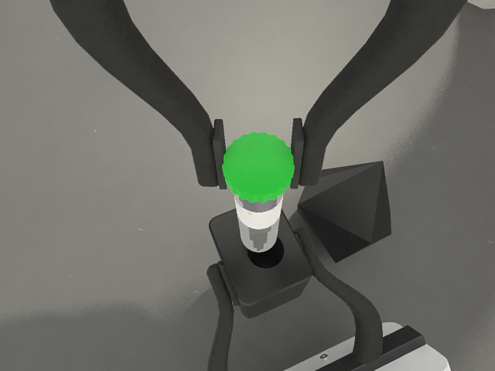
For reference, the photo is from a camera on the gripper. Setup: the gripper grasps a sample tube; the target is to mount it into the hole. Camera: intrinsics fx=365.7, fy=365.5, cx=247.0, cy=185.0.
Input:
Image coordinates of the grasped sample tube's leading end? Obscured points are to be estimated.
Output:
(258, 235)
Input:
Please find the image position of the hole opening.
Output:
(265, 250)
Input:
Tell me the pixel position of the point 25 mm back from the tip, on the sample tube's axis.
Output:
(258, 217)
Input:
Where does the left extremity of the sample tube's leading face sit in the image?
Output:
(242, 234)
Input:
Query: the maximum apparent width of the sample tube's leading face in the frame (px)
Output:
32 px
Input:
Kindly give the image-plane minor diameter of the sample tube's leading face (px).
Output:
31 px
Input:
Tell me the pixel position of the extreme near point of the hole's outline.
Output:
(265, 268)
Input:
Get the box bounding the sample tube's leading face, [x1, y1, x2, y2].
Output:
[242, 219, 275, 251]
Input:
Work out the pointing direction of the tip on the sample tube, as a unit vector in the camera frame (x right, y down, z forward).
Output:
[0.03, 0.42, 0.91]
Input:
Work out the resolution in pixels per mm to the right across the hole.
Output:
2.1
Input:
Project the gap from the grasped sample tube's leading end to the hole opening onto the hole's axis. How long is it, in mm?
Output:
8 mm
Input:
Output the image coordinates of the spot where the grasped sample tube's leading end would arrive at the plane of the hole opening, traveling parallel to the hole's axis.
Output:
(258, 240)
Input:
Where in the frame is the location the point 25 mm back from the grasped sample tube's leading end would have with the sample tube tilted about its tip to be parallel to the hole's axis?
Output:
(258, 214)
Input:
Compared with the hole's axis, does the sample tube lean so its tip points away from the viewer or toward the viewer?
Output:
away
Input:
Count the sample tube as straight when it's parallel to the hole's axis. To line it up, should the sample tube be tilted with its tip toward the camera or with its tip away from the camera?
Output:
Tilt it 2° with its tip toward the camera.
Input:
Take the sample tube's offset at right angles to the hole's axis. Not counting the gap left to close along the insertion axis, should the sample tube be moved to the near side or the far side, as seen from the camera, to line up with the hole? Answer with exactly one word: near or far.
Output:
near
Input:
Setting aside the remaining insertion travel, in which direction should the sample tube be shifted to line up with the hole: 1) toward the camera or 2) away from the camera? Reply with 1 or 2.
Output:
1
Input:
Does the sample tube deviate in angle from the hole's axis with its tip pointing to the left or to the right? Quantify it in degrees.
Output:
0 degrees
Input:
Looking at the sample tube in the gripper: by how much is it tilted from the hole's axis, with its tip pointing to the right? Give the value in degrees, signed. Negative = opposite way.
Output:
0
